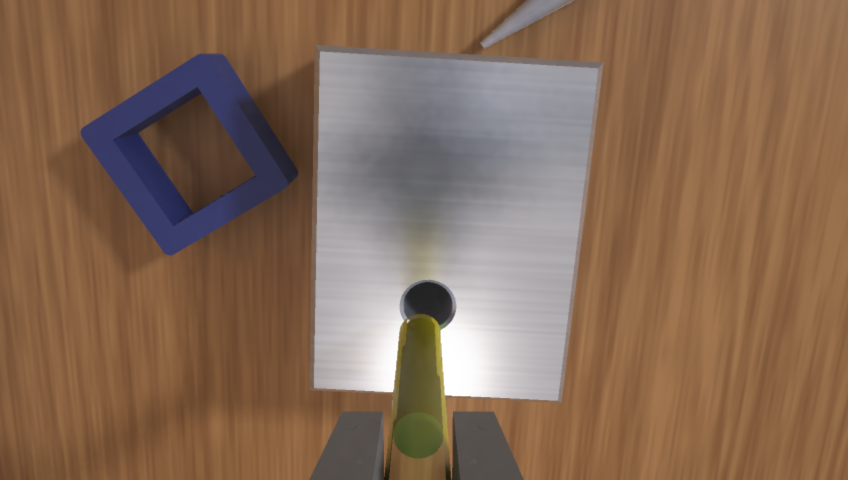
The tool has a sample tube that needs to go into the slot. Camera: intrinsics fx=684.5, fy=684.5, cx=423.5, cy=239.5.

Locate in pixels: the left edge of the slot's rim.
(403, 306)
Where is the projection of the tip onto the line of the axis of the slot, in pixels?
(428, 320)
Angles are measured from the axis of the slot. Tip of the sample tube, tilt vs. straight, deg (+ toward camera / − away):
-3°
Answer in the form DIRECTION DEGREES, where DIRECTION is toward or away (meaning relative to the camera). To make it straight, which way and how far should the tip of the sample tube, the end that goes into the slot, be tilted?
toward 3
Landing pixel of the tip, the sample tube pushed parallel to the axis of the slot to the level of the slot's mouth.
(420, 318)
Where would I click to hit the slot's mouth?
(427, 306)
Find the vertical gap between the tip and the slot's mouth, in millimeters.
9.1 mm
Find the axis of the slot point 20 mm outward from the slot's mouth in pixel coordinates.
(428, 338)
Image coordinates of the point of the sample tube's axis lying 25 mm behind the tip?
(419, 374)
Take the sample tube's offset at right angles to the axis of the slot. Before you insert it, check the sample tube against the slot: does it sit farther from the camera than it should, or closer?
Farther
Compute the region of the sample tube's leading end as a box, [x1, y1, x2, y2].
[401, 314, 438, 349]
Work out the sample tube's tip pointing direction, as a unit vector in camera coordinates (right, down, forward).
[0.00, -0.21, 0.98]
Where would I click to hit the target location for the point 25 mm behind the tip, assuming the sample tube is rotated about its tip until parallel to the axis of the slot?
(419, 379)
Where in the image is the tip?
(420, 332)
